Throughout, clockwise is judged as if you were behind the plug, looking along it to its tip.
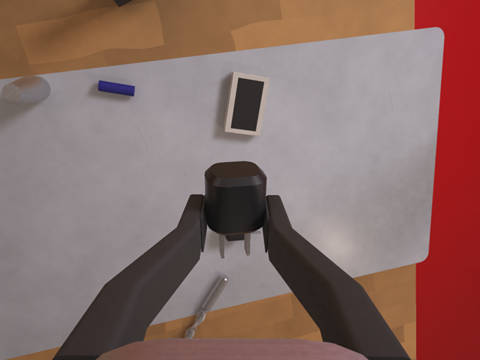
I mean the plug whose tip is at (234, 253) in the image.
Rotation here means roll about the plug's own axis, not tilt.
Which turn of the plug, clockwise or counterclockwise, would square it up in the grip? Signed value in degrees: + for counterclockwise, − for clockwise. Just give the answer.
-11
